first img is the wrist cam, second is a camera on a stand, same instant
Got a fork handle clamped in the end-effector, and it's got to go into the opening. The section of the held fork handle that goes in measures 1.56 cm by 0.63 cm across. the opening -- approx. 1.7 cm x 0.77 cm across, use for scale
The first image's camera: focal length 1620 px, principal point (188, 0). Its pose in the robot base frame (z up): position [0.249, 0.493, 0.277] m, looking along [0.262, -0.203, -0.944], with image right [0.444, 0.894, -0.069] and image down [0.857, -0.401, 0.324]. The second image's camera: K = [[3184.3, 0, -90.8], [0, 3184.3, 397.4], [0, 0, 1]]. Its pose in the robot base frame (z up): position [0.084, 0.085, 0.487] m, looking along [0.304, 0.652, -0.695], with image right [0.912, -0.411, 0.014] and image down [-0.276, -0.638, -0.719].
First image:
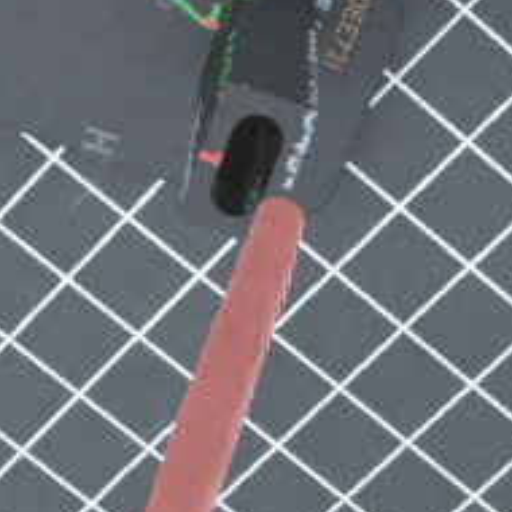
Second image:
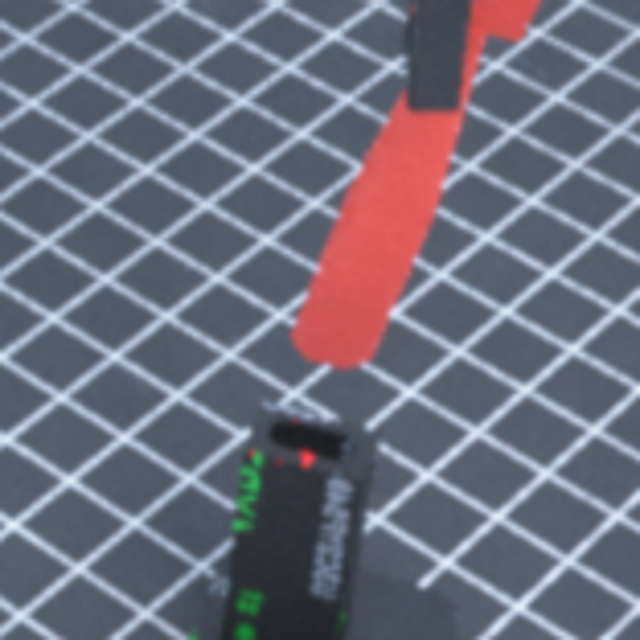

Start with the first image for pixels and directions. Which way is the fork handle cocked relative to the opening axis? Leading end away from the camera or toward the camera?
Toward
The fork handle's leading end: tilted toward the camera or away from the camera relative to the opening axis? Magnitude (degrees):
Toward, 8.0 degrees
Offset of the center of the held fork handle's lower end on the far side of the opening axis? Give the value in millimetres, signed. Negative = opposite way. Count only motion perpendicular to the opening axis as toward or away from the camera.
1.1
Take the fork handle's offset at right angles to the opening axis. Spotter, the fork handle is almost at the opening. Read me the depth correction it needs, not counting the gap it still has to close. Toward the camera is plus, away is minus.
+1.1 mm
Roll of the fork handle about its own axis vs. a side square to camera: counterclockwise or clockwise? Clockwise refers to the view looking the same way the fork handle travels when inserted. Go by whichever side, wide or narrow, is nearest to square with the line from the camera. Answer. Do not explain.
Counterclockwise
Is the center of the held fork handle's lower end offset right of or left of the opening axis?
Right
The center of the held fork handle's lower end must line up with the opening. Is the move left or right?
Left
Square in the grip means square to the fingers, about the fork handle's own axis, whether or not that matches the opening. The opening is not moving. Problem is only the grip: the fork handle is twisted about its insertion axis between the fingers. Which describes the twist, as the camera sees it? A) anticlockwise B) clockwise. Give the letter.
B
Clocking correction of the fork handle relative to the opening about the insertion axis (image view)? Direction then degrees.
CW 8.5 deg
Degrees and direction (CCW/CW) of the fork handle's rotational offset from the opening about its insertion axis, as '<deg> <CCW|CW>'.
8.5 CCW
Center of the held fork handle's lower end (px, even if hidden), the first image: (280, 229)
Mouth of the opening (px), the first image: (246, 166)
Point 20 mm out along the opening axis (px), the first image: (241, 229)
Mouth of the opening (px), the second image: (312, 440)
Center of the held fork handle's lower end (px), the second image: (327, 356)
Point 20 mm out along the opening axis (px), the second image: (323, 364)
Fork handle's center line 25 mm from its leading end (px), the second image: (360, 276)
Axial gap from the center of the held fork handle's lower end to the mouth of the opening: 17.1 mm
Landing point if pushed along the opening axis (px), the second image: (317, 421)
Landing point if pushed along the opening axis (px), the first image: (282, 175)
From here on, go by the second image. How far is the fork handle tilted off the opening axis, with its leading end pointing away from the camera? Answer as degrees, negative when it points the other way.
9.5
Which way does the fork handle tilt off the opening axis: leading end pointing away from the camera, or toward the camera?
Away
